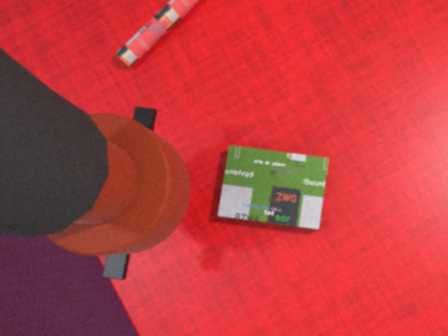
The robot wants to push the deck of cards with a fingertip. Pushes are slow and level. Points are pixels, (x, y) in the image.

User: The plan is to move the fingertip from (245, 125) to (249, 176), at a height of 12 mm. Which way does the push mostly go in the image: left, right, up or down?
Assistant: down

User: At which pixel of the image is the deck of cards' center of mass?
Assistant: (274, 187)

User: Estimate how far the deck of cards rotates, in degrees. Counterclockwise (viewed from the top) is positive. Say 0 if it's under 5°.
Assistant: 24
